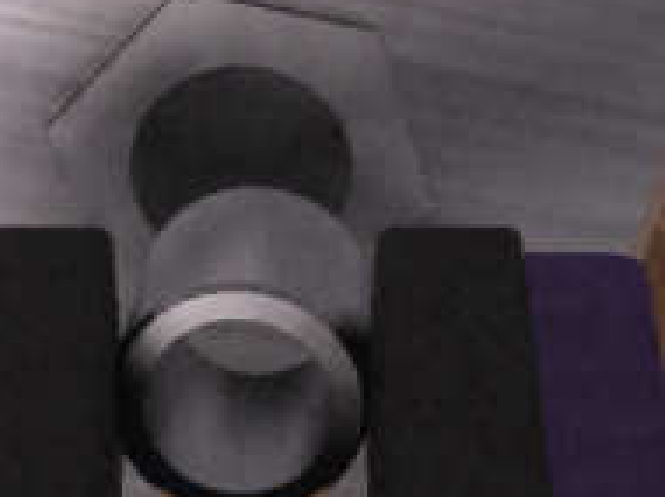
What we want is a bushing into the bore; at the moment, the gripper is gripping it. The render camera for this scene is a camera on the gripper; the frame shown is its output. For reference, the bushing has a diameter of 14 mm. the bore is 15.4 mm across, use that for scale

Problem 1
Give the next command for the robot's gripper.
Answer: Swing the bushing's back end 4° right and 6° away from the camera, pivoting on its leading end. Shift the bushing 0.9 mm left. Then slide it straight in.

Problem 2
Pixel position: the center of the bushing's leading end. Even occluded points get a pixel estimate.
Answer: (256, 296)

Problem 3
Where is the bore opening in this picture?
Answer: (241, 169)

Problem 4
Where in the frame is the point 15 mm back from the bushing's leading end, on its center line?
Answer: (239, 401)

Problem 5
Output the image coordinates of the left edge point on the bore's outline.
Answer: (129, 170)

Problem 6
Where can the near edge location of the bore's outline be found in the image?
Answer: (240, 64)

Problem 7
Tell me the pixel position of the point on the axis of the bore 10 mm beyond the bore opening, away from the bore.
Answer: (240, 233)

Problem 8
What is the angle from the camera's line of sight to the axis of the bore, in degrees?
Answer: 24°

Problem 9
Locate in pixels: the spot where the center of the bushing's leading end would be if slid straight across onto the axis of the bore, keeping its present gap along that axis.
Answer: (240, 296)

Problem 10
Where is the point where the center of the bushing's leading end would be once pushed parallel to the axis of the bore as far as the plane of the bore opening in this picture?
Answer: (254, 170)
